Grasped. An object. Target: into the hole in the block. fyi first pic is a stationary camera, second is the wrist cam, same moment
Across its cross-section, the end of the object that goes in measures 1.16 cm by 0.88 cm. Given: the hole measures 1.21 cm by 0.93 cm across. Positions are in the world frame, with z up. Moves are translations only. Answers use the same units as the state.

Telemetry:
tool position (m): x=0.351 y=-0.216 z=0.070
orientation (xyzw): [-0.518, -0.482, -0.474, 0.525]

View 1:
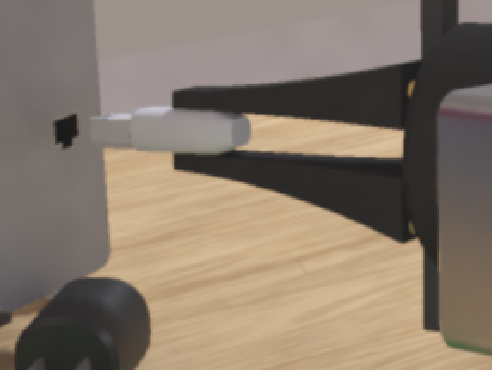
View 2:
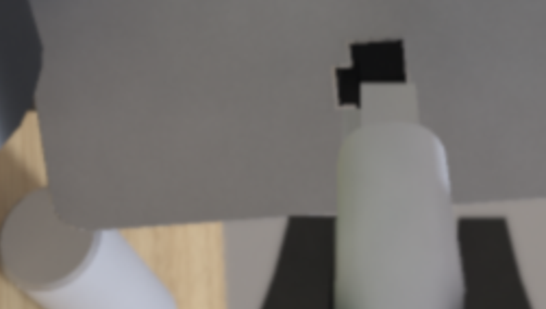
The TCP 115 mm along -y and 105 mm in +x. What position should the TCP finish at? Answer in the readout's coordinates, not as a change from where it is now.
x=0.456 y=-0.331 z=0.070
